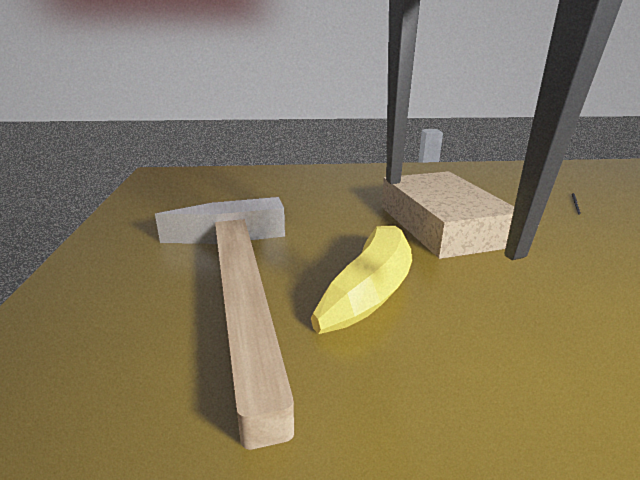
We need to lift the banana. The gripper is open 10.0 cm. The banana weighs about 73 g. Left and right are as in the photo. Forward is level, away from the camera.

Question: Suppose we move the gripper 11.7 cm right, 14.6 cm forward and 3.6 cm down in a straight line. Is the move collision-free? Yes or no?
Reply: Yes
